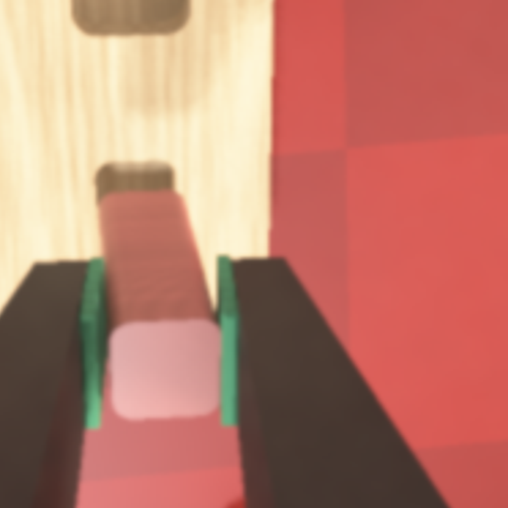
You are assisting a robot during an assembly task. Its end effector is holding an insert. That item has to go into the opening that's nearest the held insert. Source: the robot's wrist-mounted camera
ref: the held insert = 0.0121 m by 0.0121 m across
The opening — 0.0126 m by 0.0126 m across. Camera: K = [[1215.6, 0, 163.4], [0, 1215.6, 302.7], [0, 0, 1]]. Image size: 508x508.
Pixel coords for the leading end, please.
(143, 232)
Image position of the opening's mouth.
(136, 200)
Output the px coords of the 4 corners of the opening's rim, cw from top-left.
(93, 162), (176, 159), (177, 237), (97, 239)
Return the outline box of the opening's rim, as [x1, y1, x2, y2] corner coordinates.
[93, 159, 177, 239]
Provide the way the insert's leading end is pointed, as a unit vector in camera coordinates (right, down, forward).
[-0.08, -0.45, 0.89]
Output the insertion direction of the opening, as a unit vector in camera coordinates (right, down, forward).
[-0.06, -0.39, 0.92]
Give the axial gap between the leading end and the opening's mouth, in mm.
23.5 mm
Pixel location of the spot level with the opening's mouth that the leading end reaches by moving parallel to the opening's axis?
(136, 181)
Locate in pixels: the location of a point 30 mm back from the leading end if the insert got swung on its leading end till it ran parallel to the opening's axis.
(155, 320)
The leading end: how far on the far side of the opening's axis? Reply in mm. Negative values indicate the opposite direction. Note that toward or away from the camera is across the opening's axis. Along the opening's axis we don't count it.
-2.9
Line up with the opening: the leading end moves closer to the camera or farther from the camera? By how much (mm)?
farther, 2.9 mm
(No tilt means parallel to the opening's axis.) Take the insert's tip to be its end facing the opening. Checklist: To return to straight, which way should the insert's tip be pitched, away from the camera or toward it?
The tip should be pitched 4° away from the camera.
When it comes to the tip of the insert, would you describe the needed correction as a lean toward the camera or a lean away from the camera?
Away
